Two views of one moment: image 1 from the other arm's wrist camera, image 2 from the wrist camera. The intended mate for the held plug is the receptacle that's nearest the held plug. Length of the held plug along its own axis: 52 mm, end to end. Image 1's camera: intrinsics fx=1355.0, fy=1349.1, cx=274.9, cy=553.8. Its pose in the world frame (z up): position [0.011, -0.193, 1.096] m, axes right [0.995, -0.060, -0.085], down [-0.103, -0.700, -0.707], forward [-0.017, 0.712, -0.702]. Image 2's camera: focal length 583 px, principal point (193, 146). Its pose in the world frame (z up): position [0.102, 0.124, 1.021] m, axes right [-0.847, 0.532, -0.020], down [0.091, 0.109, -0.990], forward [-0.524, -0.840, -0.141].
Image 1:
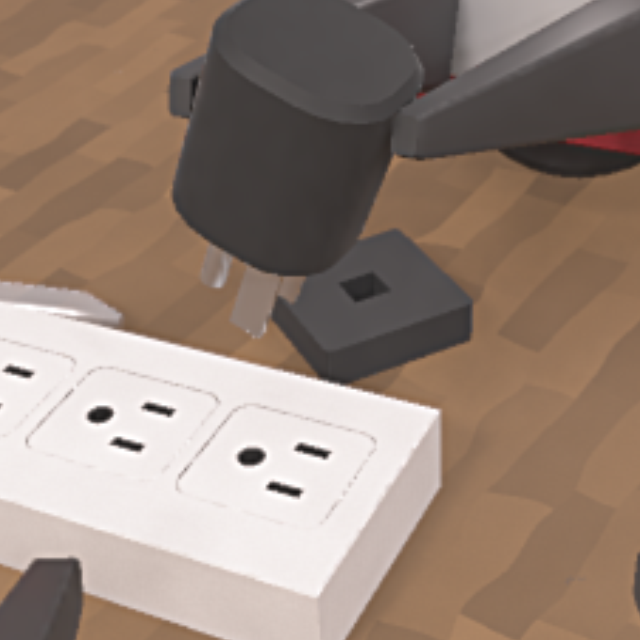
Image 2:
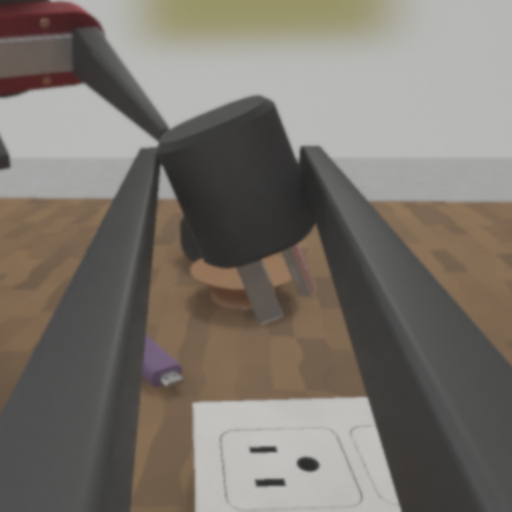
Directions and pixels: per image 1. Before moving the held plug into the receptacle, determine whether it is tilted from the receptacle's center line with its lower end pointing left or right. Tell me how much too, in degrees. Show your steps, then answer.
Lower end at (239, 297)
50 mm back along its center line: (319, 55)
If it were straight, that would be at (205, 24)
The difference has a component of 108.7 px right
At about 6.56 px/mm, that's 108.7 / 6.56 = 16.6 mm
Its rear end leans asin(16.6 / 50) = 19° that way, so its lower end points left
Final answer: Left, 19 deg
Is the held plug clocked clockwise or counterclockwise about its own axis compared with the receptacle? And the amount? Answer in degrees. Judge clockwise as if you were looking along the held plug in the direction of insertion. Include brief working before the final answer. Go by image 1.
Across its lower end, its midline runs from (201, 274) to (277, 320)
Matched to the receptacle, that would run from (200, 274) to (277, 319)
So it's rolled about 1° clockwise
Final answer: Clockwise, 1 deg
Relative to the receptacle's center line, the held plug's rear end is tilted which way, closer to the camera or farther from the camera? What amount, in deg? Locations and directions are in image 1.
Closer, 10 deg
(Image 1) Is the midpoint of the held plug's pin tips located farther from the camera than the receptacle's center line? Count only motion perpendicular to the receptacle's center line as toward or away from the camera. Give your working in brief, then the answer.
Image 1: lower end at (239, 297), receptacle at (276, 463)
Image 2: lower end at (286, 300), receptacle at (285, 464)
Let g be the gap along the axis, d the offset away from image 1's camera, and s the offset to the right in image 1
s ≈ -3.3 mm
In image 1 it looks 30.5 mm out along the axis: 0.76 g + 0.65 d + 0.01 s = 30.5
In image 2 it looks 37.8 mm out along the axis: 0.8 g - 0.44 d - 0.4 s = 37.8
Solving: g = 43.5 mm, d = -3.9 mm
Final answer: No
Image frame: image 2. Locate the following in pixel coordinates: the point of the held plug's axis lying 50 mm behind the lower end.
(215, 126)
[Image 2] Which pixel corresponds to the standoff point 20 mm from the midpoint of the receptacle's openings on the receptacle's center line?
(286, 394)
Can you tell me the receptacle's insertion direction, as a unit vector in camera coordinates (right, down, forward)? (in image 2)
[0.02, 0.99, 0.14]
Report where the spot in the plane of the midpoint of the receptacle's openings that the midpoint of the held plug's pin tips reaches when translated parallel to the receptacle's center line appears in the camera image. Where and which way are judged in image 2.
(286, 452)
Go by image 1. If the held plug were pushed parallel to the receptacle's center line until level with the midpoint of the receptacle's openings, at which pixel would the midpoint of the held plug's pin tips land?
(261, 477)
